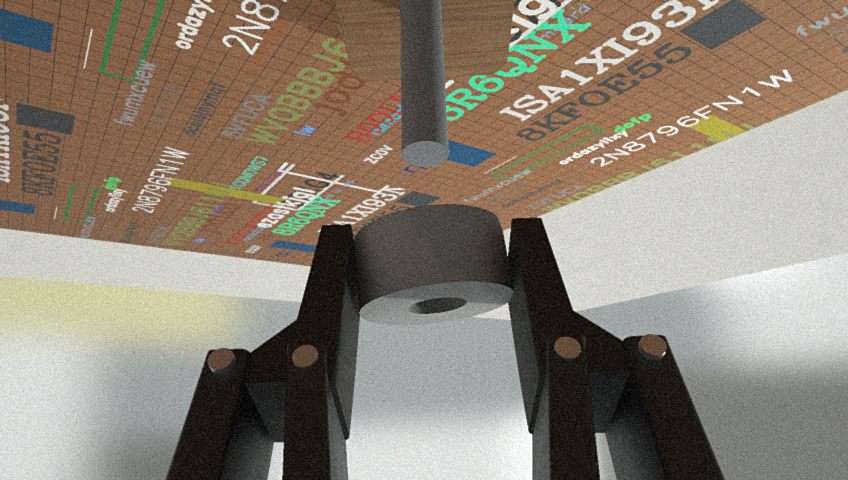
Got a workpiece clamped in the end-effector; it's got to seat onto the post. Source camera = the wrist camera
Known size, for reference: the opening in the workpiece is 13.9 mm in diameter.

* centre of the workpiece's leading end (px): [427, 235]
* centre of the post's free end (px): [425, 154]
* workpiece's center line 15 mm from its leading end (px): [435, 294]
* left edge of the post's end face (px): [401, 155]
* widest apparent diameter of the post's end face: 47 px
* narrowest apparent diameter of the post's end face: 26 px
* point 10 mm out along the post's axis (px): [426, 186]
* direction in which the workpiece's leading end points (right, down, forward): [-0.12, -0.93, 0.36]
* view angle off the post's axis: 57°
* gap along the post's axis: 26.0 mm
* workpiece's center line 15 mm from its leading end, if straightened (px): [429, 293]
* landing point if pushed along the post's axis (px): [425, 146]

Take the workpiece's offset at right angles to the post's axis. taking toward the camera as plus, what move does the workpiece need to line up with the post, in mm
-3.9 mm

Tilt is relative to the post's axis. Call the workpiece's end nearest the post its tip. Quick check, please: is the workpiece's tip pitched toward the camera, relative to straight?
Yes

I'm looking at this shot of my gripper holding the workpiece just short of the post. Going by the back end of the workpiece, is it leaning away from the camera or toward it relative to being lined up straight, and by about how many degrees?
Away from the camera, 4°

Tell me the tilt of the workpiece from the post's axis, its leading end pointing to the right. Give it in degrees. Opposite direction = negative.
-5

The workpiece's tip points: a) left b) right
a
